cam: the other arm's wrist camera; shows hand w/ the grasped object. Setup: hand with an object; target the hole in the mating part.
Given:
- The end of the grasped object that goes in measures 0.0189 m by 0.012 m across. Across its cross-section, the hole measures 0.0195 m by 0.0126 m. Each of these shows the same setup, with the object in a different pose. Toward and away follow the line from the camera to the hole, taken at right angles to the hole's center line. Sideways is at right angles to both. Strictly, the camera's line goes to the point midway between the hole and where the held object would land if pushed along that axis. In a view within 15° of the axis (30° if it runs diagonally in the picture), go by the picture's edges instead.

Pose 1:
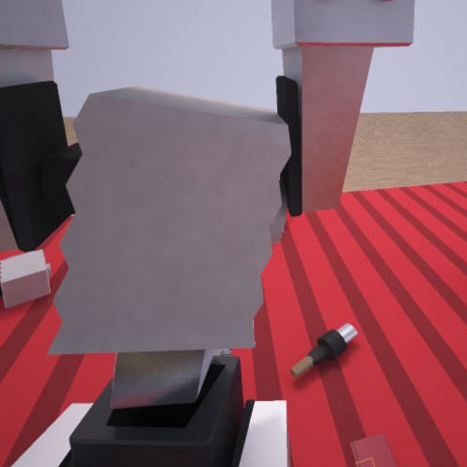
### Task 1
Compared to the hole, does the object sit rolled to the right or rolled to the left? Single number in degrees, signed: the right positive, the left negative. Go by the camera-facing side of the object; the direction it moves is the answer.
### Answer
17.4
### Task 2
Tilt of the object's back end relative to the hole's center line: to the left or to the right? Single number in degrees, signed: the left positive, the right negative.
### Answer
-12.9

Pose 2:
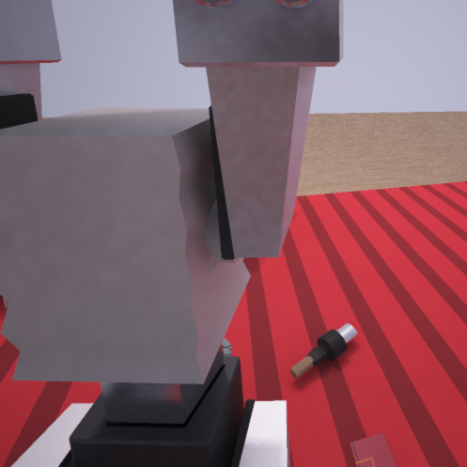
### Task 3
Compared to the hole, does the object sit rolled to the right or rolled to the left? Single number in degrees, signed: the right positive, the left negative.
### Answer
0.0
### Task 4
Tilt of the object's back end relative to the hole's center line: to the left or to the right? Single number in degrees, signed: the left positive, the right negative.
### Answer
0.0

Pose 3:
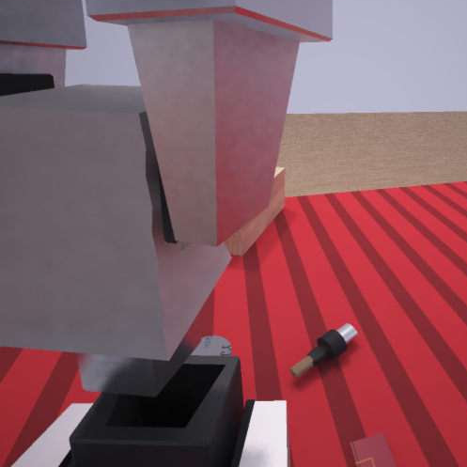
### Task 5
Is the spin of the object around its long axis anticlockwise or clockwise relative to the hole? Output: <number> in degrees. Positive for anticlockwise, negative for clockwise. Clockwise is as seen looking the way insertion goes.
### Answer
-2.4
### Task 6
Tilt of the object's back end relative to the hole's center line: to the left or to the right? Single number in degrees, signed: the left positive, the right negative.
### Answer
-0.7

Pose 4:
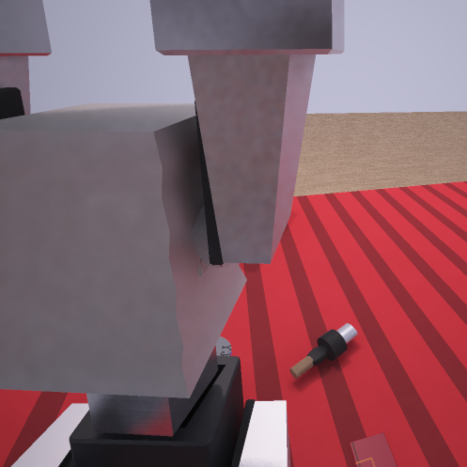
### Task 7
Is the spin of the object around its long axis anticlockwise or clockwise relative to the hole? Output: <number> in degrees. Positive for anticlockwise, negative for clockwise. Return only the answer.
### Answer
-1.5
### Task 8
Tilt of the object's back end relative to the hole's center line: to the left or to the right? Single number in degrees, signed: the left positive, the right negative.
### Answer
0.0
